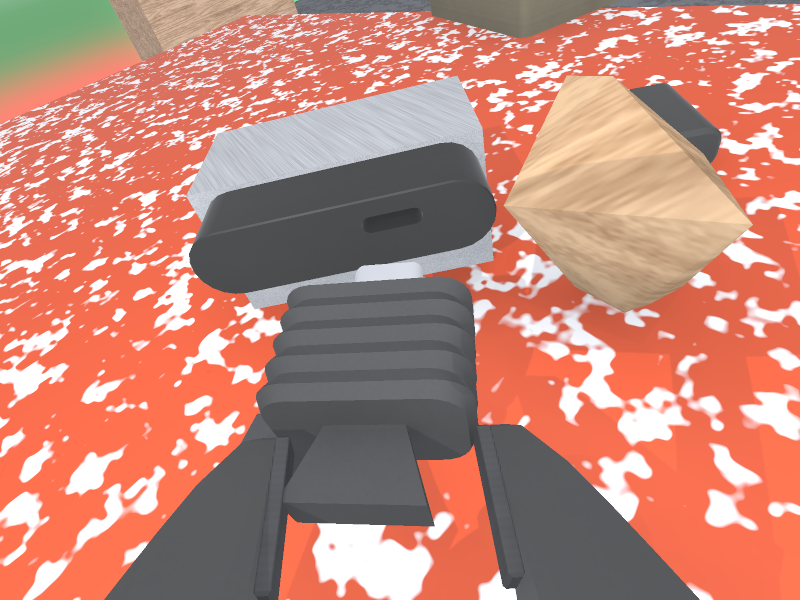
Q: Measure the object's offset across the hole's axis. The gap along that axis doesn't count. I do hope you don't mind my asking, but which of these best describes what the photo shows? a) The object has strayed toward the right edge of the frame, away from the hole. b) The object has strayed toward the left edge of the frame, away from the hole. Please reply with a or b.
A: b
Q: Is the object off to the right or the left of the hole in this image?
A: The left
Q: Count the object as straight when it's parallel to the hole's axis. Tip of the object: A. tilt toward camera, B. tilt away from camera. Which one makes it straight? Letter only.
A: B
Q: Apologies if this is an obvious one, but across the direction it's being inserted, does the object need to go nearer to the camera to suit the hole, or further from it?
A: nearer
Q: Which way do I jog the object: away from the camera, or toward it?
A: toward
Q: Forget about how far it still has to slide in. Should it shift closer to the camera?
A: Yes
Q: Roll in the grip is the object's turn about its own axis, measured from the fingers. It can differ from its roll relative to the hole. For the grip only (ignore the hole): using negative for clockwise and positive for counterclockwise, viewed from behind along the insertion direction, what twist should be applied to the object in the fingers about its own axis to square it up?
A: -10°
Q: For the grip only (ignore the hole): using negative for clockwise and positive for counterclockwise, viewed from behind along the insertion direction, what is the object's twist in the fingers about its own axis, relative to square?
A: 10°
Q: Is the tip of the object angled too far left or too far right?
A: Too far right
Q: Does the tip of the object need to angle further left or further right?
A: Further left
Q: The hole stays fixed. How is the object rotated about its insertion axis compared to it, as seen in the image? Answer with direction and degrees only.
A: clockwise 2 degrees
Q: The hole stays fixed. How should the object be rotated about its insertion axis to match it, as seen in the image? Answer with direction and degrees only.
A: counterclockwise 2 degrees
